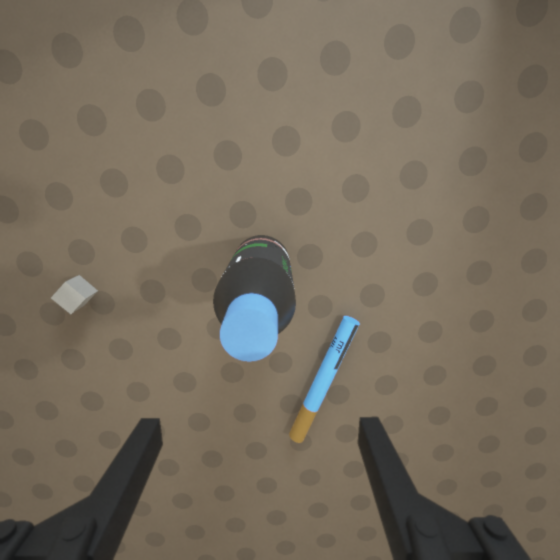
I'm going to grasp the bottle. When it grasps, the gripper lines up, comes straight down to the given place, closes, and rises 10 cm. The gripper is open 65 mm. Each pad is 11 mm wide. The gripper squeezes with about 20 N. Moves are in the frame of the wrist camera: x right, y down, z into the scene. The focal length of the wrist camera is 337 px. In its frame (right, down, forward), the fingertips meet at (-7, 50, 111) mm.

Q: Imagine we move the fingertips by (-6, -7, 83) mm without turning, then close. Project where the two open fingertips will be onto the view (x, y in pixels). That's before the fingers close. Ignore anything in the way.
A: (202, 355) and (315, 354)

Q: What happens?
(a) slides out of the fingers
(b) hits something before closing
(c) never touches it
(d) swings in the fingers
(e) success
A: c

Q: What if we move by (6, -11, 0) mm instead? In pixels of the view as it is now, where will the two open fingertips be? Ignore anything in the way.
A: (179, 397) and (376, 396)

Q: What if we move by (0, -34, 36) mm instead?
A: (190, 315) and (339, 315)

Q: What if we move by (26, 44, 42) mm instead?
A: (250, 486) and (393, 485)

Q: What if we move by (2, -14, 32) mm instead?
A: (191, 366) and (344, 365)

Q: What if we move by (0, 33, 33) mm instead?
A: (188, 474) and (340, 473)

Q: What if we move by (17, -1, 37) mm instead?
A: (229, 391) and (377, 391)

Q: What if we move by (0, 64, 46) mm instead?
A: (196, 524) and (335, 522)
